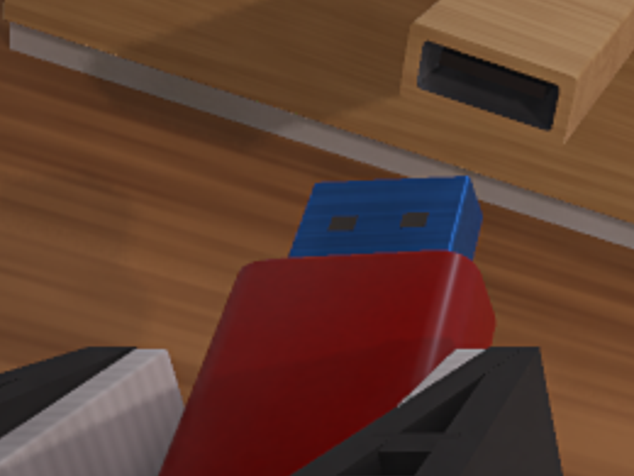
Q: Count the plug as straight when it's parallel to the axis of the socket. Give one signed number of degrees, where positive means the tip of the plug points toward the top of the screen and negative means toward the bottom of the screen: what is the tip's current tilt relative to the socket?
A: 14
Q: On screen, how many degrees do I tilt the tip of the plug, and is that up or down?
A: 14°, down
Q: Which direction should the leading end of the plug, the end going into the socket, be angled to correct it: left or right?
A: right
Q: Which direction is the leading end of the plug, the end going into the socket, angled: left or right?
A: left
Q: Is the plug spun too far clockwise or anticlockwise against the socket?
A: anticlockwise
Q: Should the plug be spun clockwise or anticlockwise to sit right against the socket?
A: clockwise
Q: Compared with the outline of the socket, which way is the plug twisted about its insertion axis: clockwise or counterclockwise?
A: It's twisted counterclockwise.
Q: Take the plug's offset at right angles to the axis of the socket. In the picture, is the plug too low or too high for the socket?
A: It's too low in the picture.
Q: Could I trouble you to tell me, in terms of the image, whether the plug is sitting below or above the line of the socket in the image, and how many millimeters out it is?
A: Below, 1.7 mm
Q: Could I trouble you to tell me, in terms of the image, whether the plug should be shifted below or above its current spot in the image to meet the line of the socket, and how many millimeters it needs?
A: Above, 1.7 mm
